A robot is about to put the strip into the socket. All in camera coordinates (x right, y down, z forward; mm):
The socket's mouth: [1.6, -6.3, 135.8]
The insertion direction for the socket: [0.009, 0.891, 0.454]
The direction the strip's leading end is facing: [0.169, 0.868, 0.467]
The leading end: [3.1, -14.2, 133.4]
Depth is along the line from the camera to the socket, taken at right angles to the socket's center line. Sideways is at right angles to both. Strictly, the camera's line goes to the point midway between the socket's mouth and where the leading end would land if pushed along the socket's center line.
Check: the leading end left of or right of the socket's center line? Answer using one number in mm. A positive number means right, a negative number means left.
1.6

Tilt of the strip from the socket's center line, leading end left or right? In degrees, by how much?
Right, 9.2°

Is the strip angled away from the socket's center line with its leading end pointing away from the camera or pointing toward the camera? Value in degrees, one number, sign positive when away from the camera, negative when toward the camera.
1.4

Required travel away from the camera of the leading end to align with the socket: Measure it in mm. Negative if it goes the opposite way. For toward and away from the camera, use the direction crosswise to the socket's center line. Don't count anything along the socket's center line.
-1.4
